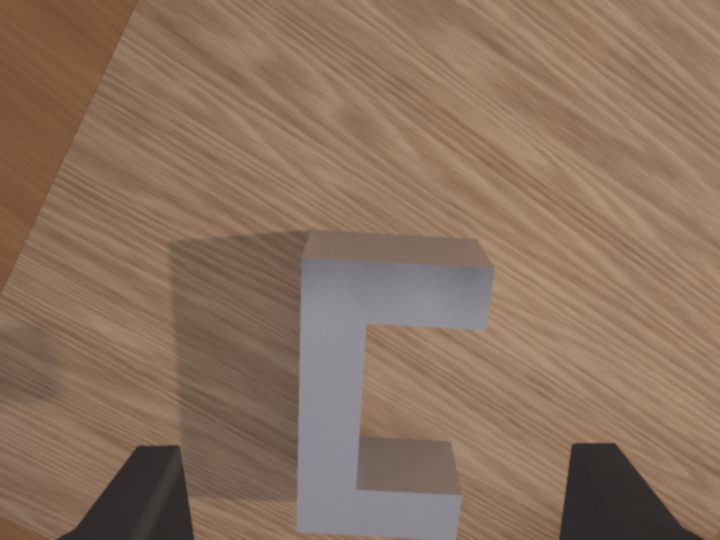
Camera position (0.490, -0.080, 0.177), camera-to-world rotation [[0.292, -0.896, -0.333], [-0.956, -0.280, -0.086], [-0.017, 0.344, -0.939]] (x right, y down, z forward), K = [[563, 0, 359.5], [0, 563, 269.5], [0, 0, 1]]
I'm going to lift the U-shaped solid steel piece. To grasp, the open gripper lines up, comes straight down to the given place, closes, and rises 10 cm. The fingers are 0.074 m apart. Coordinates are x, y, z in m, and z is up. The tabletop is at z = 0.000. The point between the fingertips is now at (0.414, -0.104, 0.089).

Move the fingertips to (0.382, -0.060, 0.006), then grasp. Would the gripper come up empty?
Yes.
